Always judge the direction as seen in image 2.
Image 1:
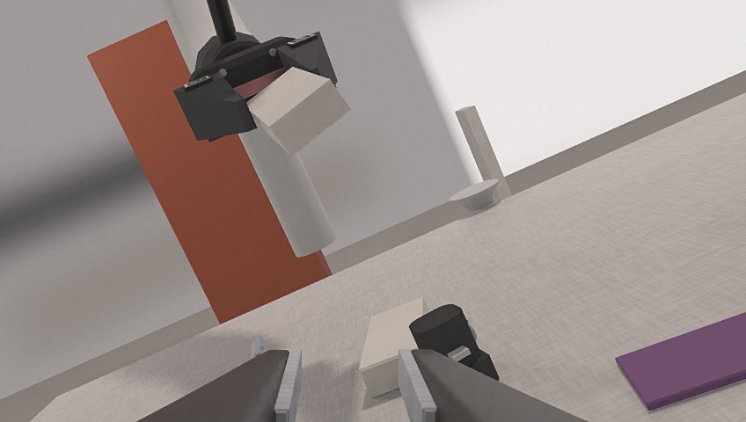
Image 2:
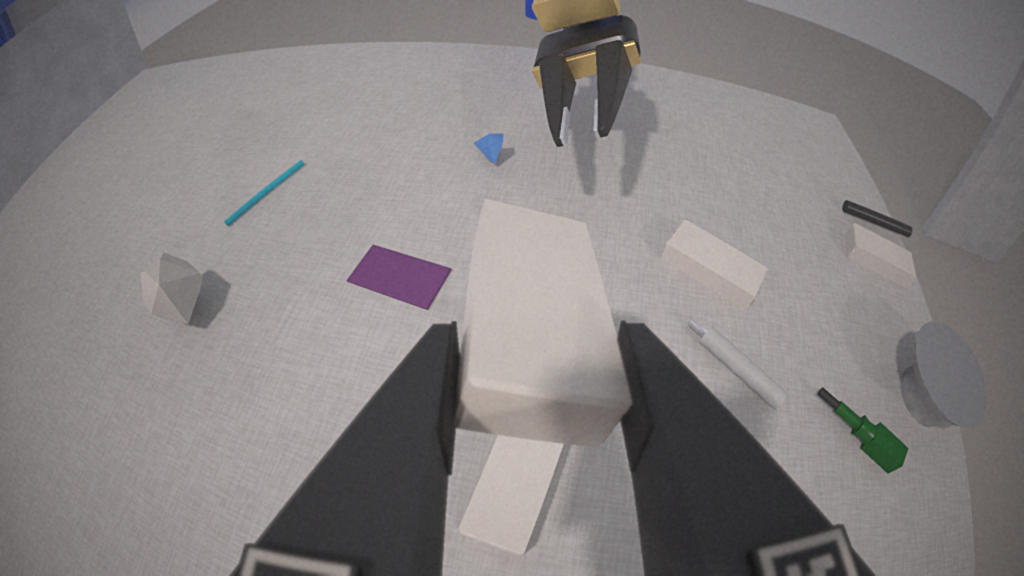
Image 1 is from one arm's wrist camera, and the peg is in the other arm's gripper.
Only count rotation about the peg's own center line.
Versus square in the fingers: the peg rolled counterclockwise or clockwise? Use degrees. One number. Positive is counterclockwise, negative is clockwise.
-15

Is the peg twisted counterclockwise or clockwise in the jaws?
clockwise

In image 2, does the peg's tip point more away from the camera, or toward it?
away
